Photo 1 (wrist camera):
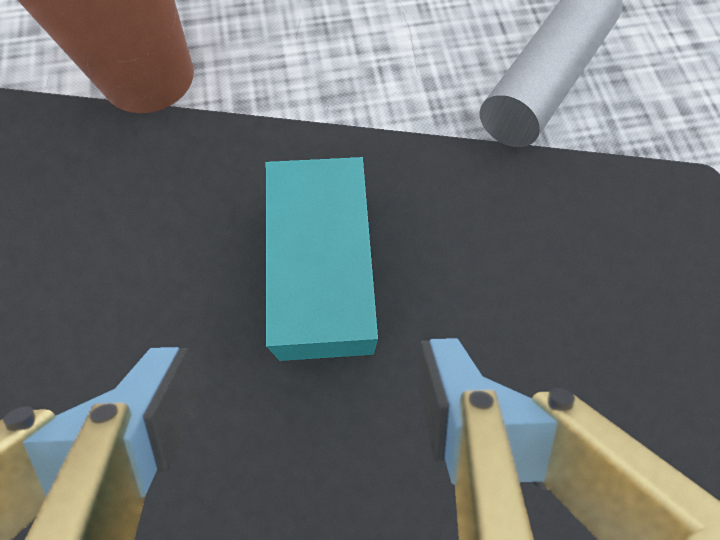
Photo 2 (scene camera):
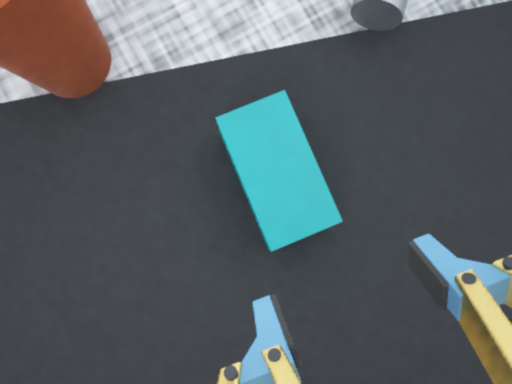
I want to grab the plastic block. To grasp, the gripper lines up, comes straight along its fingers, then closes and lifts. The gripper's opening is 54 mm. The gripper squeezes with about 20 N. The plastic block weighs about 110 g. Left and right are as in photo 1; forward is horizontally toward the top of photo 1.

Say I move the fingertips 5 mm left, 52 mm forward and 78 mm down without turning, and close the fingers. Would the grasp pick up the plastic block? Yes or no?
Yes
